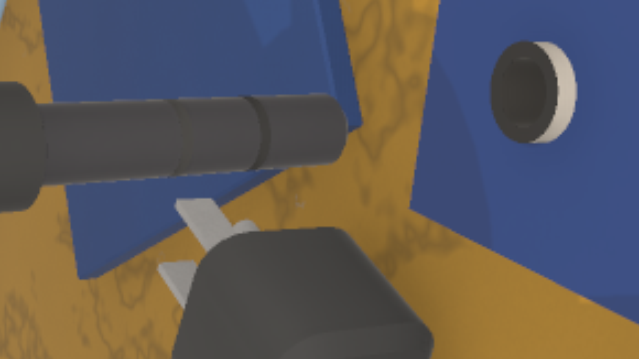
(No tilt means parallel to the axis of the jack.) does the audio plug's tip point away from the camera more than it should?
yes
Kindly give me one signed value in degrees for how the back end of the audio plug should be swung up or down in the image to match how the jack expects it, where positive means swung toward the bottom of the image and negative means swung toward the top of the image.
-2°
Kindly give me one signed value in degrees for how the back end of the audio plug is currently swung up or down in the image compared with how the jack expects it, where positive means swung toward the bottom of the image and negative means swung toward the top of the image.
+2°
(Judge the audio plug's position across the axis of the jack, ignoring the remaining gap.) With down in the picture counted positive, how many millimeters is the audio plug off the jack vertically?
3.4 mm
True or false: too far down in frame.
True
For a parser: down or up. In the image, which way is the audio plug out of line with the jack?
down
